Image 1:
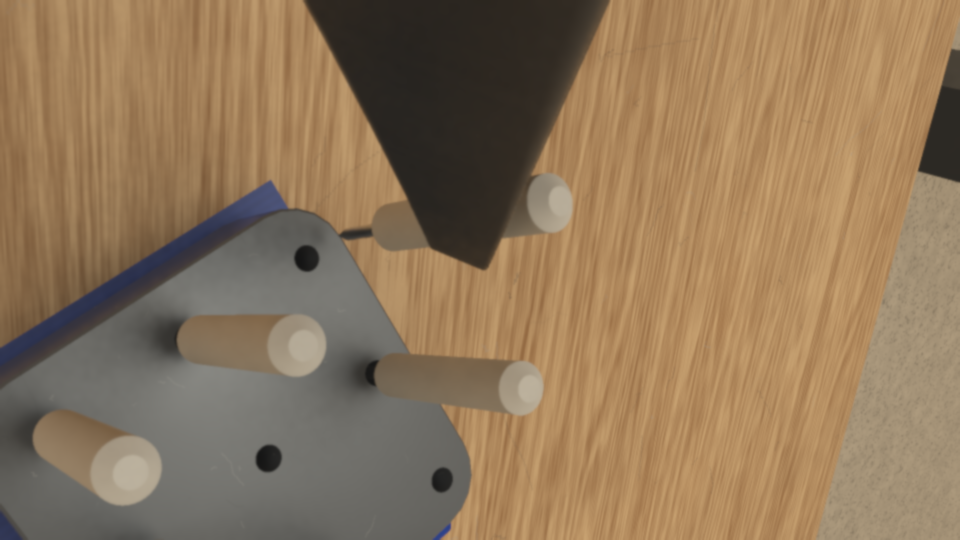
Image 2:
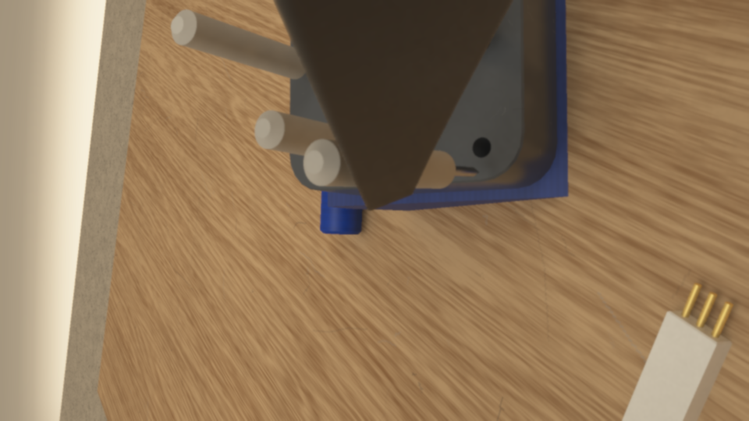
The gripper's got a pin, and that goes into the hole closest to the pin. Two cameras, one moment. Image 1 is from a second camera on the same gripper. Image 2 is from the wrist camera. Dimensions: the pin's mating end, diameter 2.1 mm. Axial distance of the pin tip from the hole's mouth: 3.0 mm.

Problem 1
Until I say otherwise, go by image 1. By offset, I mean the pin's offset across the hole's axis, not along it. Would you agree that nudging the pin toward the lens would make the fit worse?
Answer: No
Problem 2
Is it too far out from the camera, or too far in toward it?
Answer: Too far out from the camera, 5 mm.
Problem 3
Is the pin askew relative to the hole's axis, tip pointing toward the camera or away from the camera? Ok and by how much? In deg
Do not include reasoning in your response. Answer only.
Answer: toward, 4°
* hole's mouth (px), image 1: [306, 258]
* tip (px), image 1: [339, 235]
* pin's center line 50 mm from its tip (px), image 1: [537, 204]
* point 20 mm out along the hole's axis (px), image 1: [361, 251]
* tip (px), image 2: [478, 172]
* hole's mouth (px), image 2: [481, 147]
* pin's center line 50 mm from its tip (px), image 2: [331, 163]
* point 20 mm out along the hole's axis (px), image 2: [436, 135]
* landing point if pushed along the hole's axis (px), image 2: [484, 173]
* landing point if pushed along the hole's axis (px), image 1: [331, 236]
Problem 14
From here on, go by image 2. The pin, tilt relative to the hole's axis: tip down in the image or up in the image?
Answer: up
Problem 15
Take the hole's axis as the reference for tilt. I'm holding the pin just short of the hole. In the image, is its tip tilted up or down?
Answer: Up
